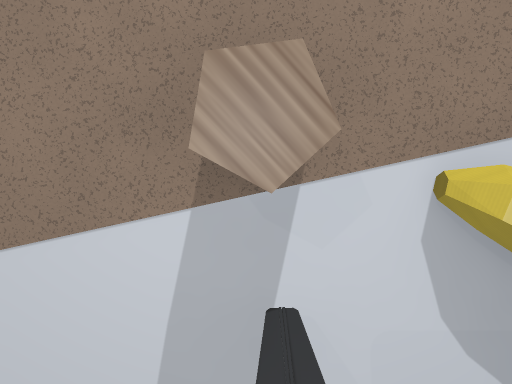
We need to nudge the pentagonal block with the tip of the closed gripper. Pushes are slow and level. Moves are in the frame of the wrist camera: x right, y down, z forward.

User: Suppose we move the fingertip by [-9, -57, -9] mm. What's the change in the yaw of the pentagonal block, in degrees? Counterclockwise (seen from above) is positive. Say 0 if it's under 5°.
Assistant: 0
